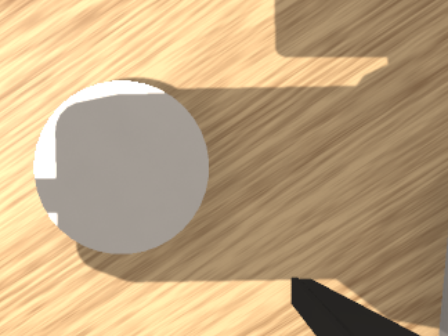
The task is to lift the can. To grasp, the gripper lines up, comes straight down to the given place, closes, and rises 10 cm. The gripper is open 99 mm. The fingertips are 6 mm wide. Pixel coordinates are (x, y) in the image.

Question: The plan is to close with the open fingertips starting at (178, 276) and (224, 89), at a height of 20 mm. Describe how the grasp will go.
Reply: A finger catches its edge, and pushes it aside.
